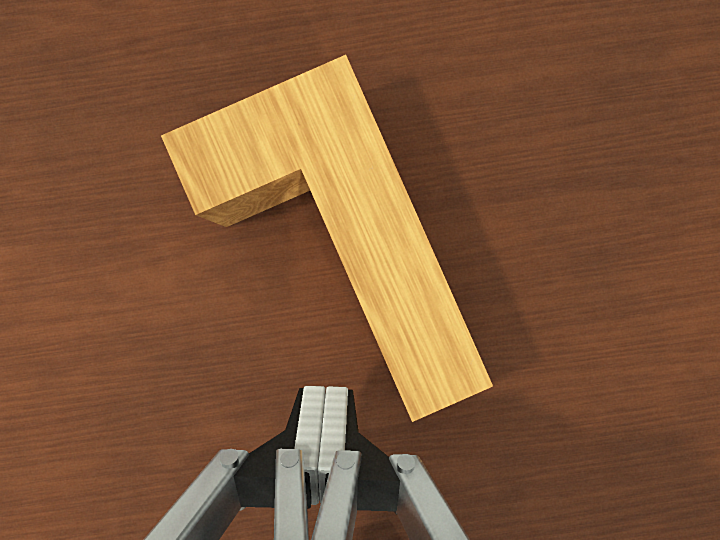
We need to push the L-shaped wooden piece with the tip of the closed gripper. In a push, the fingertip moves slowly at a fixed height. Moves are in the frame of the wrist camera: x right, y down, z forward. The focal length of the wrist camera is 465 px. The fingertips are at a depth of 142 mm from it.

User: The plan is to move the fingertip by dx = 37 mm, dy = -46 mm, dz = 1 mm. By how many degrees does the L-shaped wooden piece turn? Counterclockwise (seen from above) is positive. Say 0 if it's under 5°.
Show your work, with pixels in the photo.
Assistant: The push goes from (326, 404) to (448, 255).
In the photo, it goes mostly up.
The center of mass is at (344, 222). Projected to the push's height, it's at (343, 217).
The push's line passes right of the center of mass.
Pushing up, right of the center of mass, turns it counterclockwise.
Answer: 34

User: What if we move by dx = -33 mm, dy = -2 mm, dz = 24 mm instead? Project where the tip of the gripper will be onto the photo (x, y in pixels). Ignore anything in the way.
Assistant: (240, 380)

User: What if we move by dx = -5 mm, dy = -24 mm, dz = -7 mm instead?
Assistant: (306, 328)
